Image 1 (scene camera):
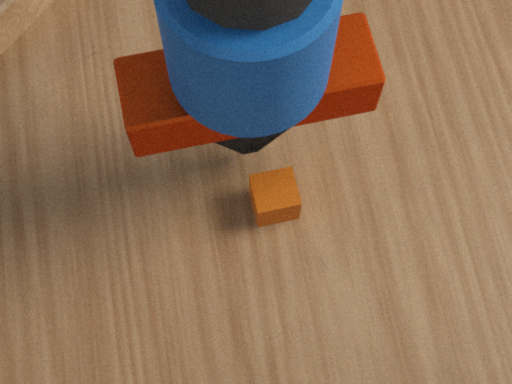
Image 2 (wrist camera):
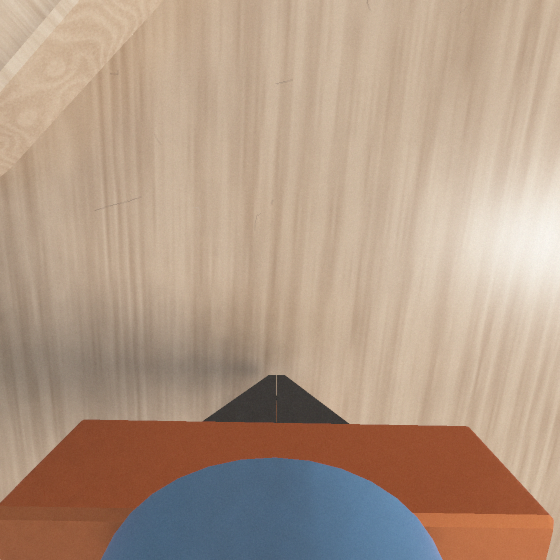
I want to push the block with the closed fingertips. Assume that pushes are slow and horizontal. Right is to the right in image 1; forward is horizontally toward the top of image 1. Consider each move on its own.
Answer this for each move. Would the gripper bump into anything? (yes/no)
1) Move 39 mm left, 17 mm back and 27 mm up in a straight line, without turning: no
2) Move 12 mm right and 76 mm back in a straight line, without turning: yes
